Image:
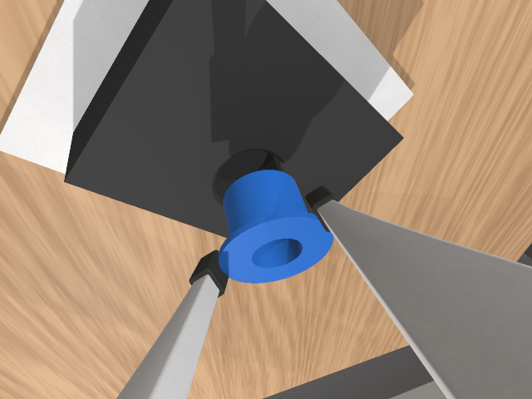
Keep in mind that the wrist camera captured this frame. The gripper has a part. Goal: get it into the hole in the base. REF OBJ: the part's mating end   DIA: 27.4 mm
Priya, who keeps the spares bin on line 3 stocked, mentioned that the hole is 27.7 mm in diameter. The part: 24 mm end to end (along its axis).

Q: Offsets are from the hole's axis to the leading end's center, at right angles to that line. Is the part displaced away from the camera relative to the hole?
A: No

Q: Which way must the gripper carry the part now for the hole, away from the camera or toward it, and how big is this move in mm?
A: Away from the camera, 3 mm.

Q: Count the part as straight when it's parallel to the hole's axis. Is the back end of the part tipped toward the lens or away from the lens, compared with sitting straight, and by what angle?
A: Away from the lens, 6°

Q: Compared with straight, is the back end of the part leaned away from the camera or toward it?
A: Away from the camera

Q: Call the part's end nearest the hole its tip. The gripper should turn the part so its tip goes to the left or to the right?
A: So the tip goes to the left.

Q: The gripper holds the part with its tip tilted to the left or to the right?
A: The tip is tilted to the right.

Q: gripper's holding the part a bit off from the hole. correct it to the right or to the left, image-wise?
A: to the left
